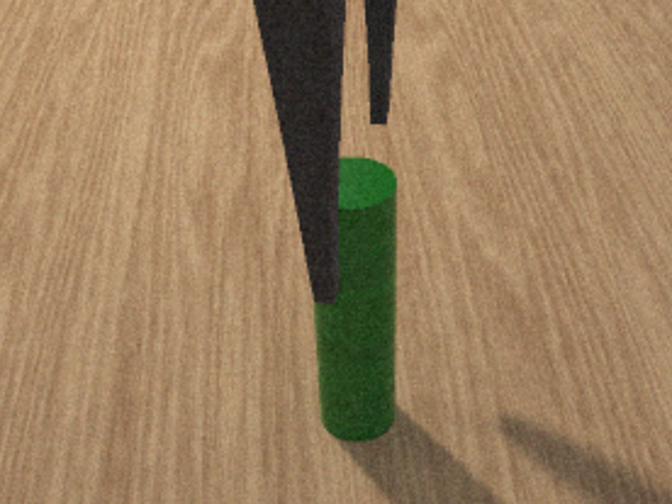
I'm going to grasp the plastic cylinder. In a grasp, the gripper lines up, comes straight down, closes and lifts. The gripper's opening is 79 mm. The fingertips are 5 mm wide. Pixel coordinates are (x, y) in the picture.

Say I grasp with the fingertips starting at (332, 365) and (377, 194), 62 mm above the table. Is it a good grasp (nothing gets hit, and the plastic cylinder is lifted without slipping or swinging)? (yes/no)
yes
